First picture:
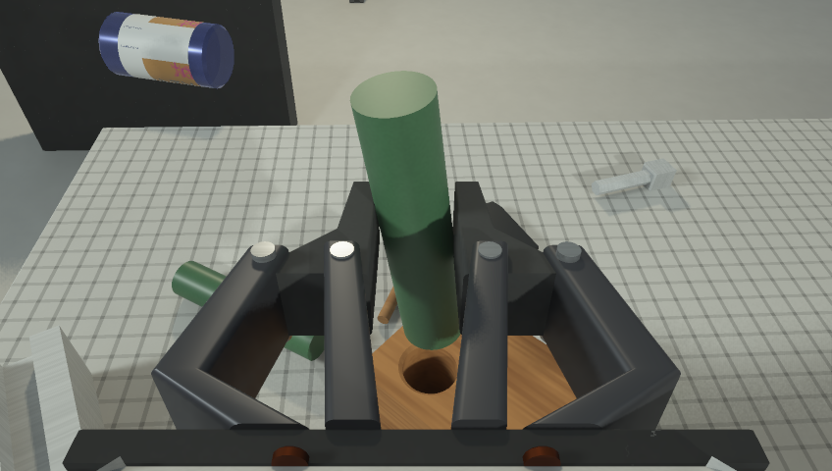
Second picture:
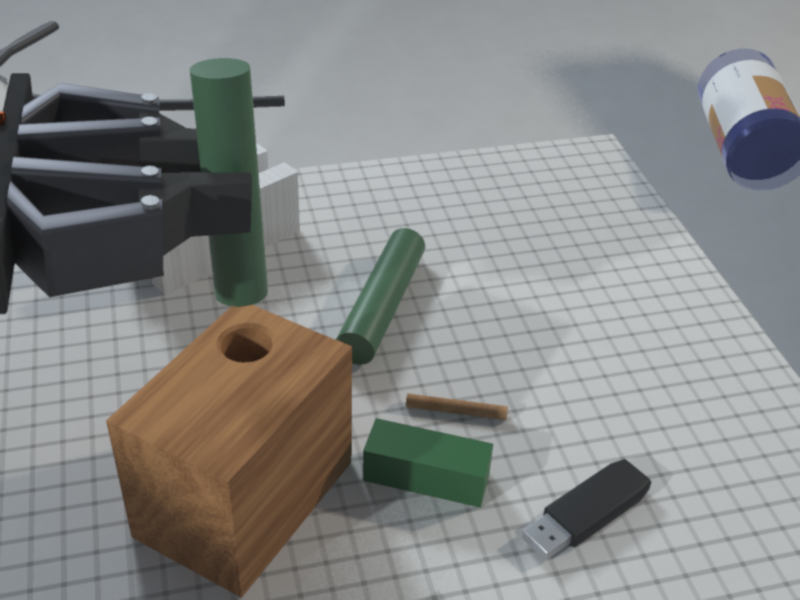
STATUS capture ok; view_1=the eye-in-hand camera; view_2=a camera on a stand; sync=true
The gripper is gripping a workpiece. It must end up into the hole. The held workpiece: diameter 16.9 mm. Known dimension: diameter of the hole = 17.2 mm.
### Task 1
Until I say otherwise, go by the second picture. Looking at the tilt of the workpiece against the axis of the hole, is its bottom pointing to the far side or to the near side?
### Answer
Near side
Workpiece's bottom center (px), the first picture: (433, 324)
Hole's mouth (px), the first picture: (430, 366)
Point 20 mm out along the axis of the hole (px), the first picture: (433, 327)
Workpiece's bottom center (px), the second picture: (241, 292)
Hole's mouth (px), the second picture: (246, 342)
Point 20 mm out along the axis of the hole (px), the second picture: (242, 296)
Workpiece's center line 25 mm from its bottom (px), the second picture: (234, 223)
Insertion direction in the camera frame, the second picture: [-0.03, 0.76, 0.65]
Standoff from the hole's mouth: 21.5 mm
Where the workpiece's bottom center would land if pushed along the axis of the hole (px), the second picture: (245, 342)
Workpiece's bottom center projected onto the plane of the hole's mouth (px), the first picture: (430, 367)
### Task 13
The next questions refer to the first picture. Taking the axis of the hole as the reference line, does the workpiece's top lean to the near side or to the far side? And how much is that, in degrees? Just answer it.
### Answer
1.0 deg to the near side
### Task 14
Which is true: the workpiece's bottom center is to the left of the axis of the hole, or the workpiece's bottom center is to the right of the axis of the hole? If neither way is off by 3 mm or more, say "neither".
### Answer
neither
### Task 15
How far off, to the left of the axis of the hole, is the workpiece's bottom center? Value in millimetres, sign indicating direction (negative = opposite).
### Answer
0.0
